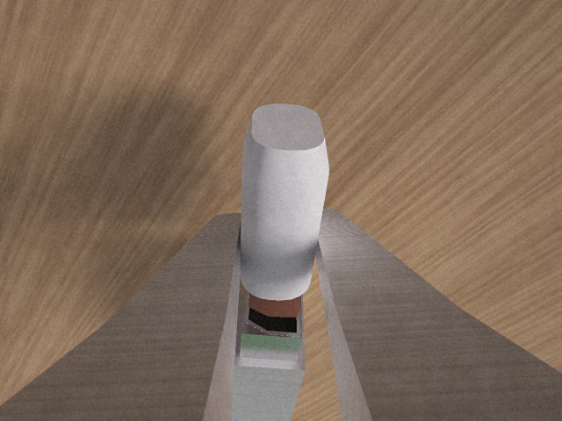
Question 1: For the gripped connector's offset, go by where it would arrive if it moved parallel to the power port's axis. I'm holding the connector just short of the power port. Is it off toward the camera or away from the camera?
It's off toward the camera.
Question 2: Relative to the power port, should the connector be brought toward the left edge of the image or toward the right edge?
It should be brought toward the right edge.
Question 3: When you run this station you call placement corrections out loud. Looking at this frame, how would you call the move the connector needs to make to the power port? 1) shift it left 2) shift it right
2
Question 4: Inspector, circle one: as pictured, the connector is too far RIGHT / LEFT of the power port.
Left
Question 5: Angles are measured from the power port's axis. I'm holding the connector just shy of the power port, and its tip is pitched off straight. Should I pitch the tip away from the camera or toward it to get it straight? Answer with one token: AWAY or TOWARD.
AWAY
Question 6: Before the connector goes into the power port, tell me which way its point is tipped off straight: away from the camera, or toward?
Toward
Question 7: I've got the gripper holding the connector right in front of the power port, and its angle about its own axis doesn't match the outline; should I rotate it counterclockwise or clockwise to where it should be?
Rotate it 2° clockwise.
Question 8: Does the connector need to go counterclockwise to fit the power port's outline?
No
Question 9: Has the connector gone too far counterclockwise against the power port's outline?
Yes
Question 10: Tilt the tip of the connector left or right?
Left
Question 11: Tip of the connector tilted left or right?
Right
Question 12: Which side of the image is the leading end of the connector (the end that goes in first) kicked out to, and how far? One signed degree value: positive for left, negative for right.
-2°
